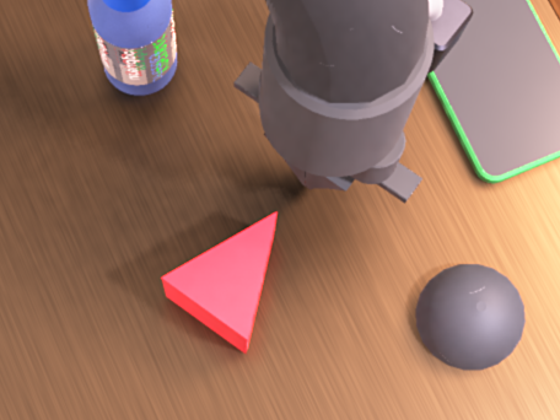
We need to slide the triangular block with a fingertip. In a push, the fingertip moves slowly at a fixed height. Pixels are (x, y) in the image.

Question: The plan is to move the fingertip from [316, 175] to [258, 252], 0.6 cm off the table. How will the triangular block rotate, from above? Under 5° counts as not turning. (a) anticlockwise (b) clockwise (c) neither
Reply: c

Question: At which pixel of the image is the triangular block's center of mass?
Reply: [228, 285]

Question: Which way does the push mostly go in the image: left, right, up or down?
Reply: down
